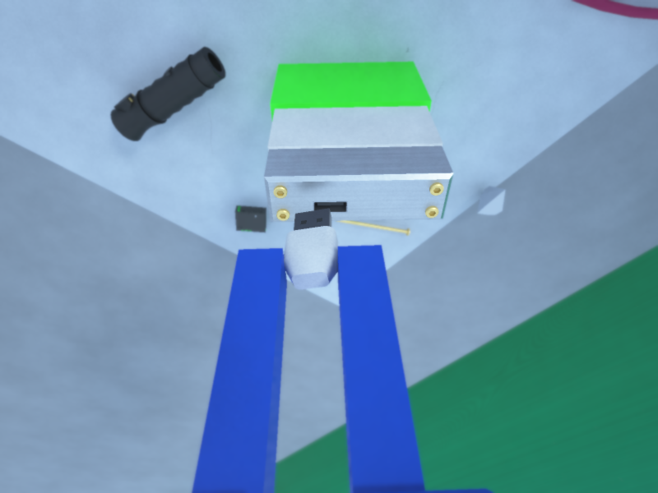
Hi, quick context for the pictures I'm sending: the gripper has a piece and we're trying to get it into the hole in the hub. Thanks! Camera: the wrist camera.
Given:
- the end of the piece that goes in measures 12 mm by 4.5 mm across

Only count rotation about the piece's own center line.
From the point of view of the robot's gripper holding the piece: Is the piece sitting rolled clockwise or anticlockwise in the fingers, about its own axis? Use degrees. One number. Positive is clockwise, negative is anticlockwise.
-10
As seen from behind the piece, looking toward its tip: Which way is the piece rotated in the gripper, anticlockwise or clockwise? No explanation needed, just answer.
Anticlockwise
